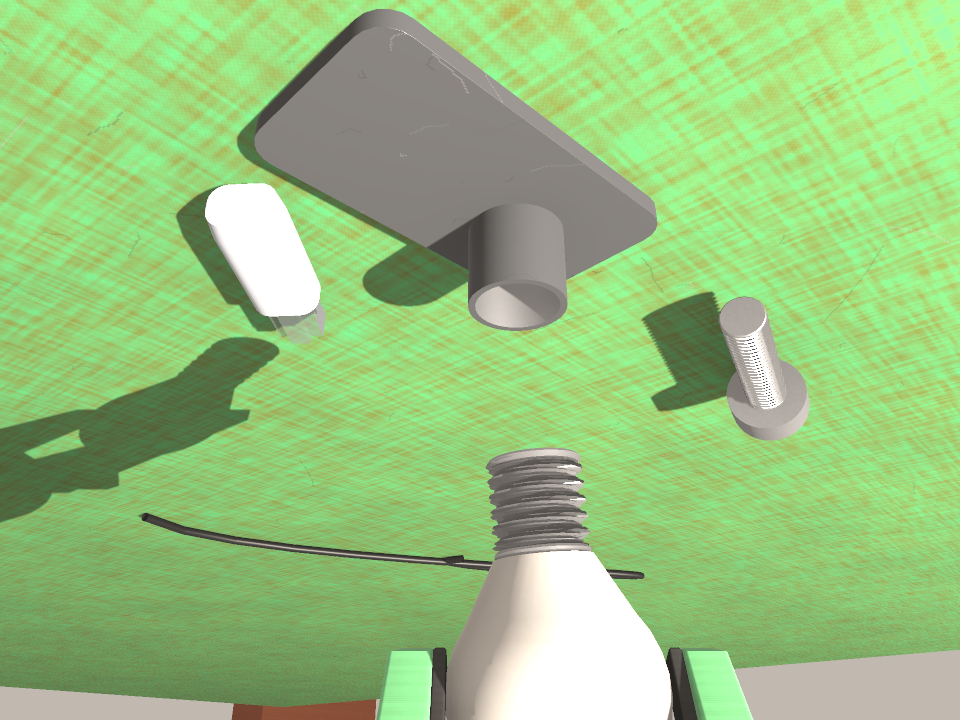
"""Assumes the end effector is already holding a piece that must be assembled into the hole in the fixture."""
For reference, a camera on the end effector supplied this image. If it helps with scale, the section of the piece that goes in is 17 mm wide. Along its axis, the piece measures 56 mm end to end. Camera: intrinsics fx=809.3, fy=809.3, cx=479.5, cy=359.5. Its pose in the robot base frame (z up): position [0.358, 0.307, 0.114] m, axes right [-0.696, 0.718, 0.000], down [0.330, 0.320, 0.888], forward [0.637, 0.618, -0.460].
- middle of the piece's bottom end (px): (533, 458)
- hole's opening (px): (517, 306)
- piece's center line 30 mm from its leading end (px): (551, 640)
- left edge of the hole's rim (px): (475, 307)
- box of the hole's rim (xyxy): [475, 283, 560, 327]
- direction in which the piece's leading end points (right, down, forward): [-0.08, -0.94, 0.34]
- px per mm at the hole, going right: 4.7
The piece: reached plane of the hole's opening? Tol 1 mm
no
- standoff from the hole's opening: 40.7 mm
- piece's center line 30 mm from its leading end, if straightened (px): (538, 638)
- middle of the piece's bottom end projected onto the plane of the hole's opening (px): (526, 264)
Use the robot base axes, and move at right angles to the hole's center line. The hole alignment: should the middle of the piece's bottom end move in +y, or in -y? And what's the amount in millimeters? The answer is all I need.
+y, 10.3 mm
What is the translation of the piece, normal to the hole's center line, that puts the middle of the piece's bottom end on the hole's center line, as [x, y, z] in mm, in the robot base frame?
[12.3, 10.3, 0.0]
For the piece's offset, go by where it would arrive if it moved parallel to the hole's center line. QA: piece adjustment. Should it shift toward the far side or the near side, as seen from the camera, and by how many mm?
Far side, 15.9 mm
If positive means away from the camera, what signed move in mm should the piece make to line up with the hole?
+15.9 mm
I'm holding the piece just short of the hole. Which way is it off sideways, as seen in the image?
Right.
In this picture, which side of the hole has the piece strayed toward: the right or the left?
It has strayed toward the right.
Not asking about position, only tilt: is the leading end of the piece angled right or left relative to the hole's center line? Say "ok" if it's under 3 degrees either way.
left
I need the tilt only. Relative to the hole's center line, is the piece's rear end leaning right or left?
right
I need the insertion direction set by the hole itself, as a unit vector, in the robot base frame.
[0.00, 0.00, -1.00]
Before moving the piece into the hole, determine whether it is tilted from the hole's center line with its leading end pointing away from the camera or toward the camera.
toward
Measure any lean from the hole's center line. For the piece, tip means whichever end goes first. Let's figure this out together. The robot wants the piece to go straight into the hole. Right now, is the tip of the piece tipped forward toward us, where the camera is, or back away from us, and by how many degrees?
Forward toward us, 7 degrees.
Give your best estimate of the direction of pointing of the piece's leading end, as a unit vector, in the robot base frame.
[-0.04, -0.14, -0.99]
